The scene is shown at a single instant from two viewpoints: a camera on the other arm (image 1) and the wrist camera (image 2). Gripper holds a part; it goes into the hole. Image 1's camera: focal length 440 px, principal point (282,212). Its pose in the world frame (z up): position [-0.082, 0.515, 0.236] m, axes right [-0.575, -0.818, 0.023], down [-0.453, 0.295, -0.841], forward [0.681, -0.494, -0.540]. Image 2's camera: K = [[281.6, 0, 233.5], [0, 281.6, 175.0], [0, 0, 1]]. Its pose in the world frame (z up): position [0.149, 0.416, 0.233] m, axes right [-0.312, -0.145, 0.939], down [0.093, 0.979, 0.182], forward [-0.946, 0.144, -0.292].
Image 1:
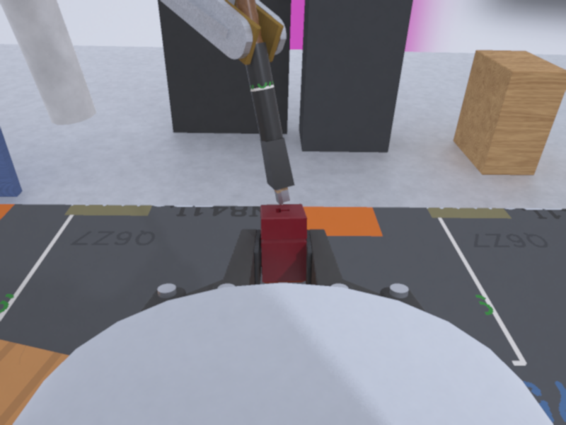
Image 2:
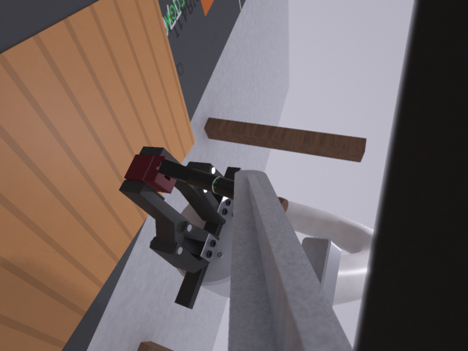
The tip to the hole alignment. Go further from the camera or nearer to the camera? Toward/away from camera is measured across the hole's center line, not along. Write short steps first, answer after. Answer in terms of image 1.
Image 1: tip at (283,201), hole at (282,210)
Image 2: tip at (160,166), hole at (168,175)
Let g be the gap along the axis, d the offset away from image 1's camera, and s the offset to the right in image 1
s ≈ 0.4 mm
In image 1 it looks 3.0 mm out along the axis: 0.95 g + 0.31 d = 3.0
In image 2 it looks -4.4 mm out along the axis: 0.73 g - 0.61 d + 0.32 s = -4.4
Solving: g = 0.5 mm, d = 8.1 mm
Final answer: nearer

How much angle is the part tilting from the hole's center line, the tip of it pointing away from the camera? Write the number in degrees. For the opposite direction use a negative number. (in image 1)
0

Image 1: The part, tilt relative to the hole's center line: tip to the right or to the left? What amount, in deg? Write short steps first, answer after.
Tip at (283,201)
50 mm back along its center line: (255,53)
If it were straight, that would be at (283,51)
The difference has a component of 27.9 px to the left
At about 3.14 px/mm, that's 27.9 / 3.14 = 8.9 mm
Its back end leans asin(8.9 / 50) = 10° that way, so its tip points to the right
Final answer: right, 10°
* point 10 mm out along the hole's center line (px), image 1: (282,181)
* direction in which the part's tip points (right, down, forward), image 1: [0.18, 0.93, 0.31]
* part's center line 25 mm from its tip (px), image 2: (195,177)
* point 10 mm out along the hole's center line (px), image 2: (182,176)
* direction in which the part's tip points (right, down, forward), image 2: [-0.79, -0.23, 0.57]
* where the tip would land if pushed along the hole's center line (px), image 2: (159,166)
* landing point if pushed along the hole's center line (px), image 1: (283,203)

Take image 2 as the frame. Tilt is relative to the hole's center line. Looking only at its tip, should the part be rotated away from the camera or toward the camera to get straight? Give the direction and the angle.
Toward the camera, 5°

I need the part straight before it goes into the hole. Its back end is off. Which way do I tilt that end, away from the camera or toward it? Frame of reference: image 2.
Away from the camera.

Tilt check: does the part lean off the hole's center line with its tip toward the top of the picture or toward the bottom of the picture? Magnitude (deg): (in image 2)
up, 9°
